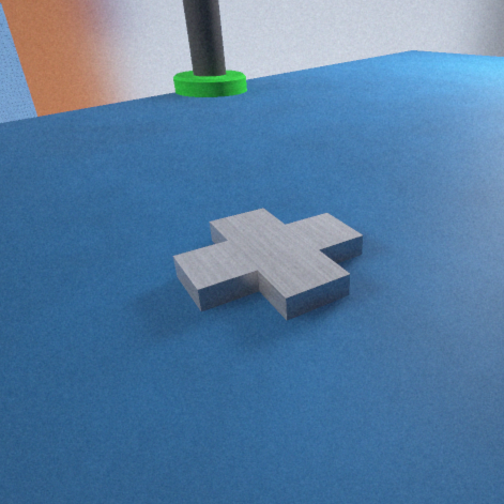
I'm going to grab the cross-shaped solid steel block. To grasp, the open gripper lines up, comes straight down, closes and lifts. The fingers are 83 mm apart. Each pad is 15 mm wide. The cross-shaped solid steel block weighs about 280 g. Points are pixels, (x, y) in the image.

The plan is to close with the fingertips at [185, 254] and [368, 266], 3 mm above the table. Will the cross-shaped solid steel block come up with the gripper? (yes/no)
yes
